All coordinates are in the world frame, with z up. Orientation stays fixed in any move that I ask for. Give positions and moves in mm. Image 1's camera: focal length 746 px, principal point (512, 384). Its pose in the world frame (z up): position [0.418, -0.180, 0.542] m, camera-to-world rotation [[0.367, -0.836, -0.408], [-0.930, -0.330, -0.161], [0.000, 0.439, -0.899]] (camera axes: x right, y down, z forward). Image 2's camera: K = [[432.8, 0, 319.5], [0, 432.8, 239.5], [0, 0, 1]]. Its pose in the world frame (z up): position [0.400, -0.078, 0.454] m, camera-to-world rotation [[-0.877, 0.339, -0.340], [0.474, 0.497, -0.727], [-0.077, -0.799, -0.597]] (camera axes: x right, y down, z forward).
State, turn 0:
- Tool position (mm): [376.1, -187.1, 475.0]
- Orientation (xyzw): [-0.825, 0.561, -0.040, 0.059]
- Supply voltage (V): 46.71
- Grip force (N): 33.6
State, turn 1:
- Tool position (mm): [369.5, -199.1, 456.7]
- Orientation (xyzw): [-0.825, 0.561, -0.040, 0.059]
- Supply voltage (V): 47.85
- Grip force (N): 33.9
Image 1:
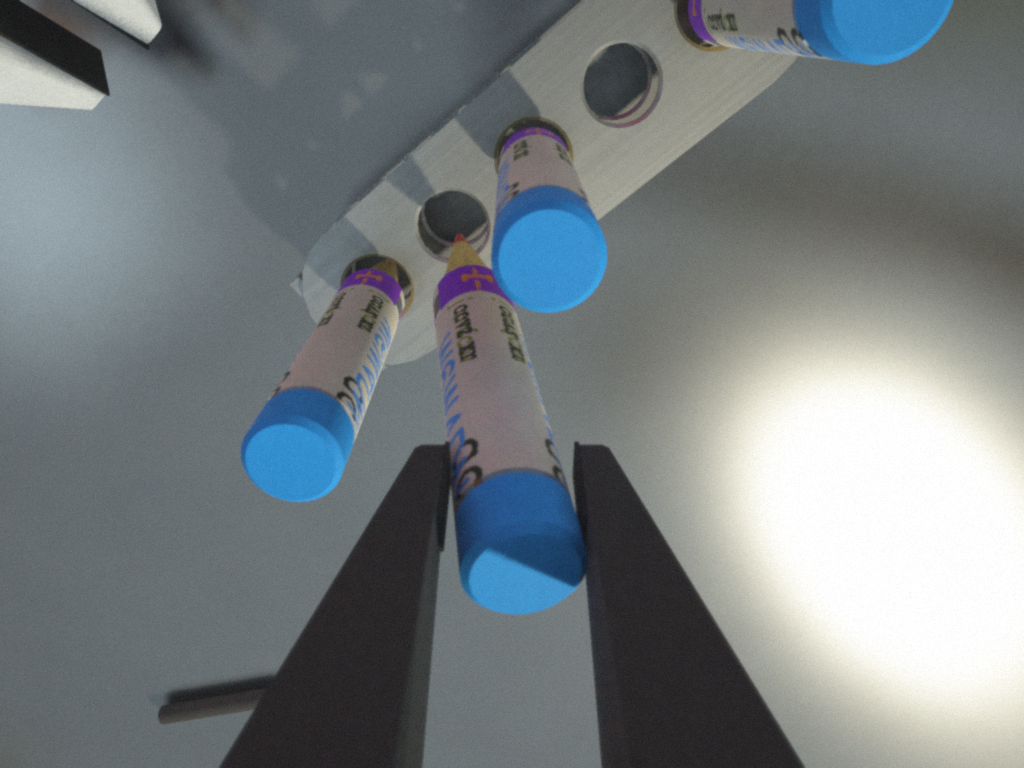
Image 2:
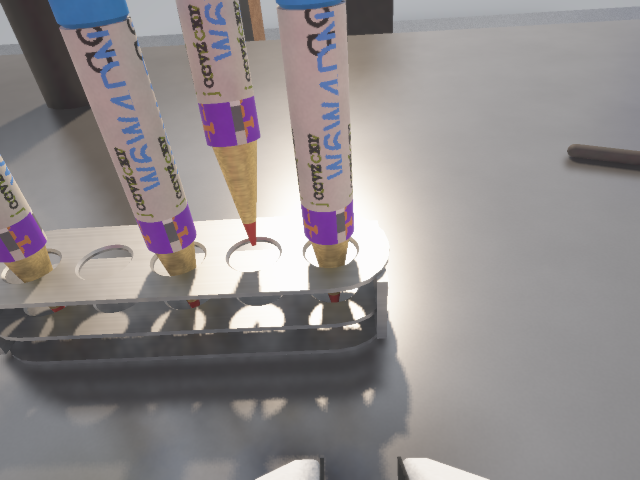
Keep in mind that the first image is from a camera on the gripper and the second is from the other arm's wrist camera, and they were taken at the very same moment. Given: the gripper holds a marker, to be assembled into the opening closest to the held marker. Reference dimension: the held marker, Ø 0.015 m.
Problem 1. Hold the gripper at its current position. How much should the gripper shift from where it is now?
[0.0, 0.0, 0.0]
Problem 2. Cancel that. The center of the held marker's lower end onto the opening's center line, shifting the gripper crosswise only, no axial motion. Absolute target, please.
[370.6, -196.9, 456.7]
